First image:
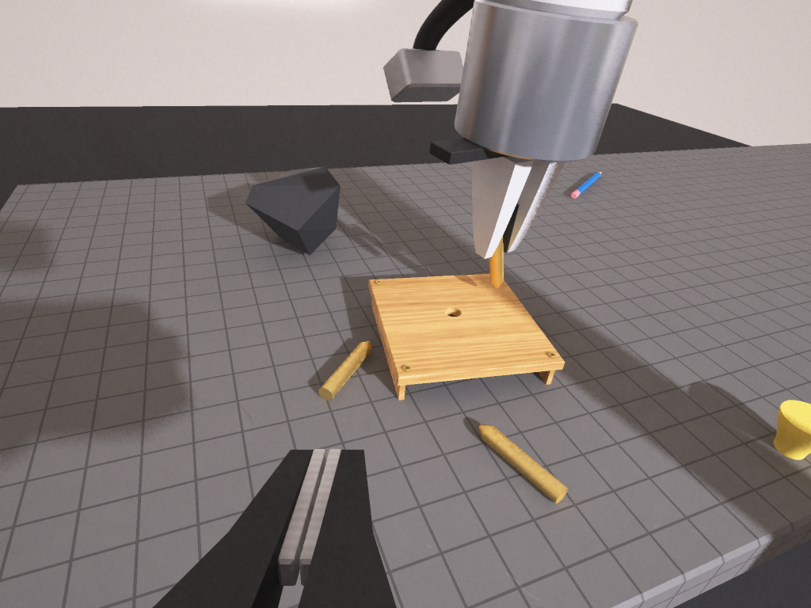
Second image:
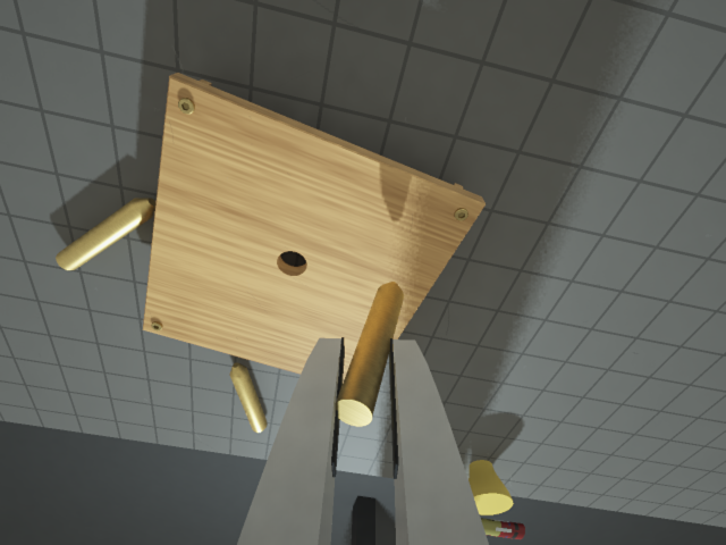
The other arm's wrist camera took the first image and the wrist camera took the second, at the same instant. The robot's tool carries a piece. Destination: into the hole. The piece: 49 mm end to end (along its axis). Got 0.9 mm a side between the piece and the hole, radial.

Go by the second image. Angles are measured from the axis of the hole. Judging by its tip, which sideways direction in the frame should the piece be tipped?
Left
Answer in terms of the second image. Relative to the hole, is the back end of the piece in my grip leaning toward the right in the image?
No
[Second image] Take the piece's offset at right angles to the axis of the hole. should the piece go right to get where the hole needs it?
no
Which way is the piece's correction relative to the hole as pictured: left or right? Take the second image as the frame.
Left
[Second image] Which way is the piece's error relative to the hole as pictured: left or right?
Right
